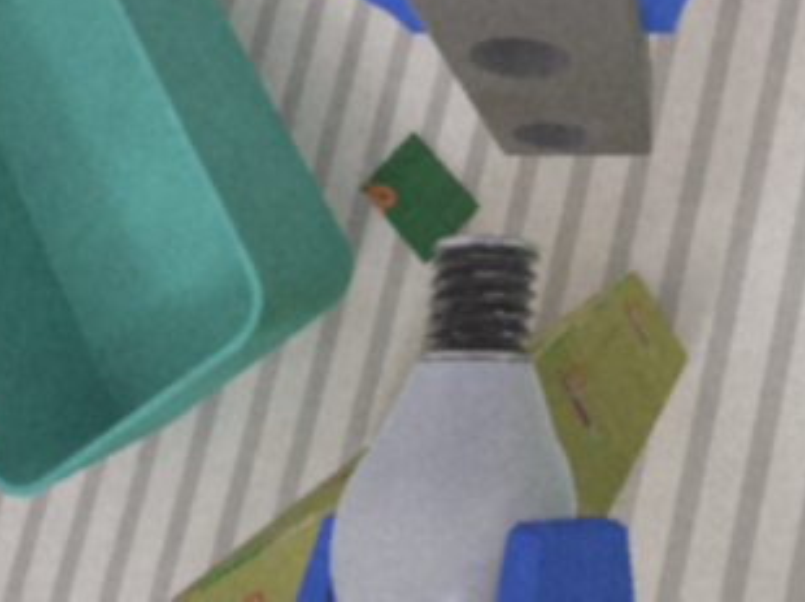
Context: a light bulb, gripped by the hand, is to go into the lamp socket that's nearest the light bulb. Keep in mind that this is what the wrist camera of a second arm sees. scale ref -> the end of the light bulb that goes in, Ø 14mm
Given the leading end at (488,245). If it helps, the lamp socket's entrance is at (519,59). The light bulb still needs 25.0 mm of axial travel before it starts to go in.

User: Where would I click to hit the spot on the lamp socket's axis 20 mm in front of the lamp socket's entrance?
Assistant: (504,200)
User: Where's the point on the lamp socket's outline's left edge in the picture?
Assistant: (468,54)
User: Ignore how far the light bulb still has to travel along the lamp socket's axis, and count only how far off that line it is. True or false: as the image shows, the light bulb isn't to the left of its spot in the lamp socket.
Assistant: False
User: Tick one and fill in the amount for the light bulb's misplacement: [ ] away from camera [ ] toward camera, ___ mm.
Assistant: Away from camera, 3.4 mm
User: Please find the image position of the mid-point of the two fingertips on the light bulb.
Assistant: (470,512)
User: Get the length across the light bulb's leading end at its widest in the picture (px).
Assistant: 105 px
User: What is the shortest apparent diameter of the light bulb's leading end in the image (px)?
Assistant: 20 px
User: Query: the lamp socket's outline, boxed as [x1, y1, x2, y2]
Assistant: [468, 38, 570, 78]
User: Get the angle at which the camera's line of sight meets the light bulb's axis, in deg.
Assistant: 80°
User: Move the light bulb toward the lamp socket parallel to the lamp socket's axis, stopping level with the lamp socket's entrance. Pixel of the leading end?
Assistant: (508,67)
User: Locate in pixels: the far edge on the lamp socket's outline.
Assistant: (517,77)
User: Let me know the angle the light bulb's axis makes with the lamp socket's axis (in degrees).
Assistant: 0°
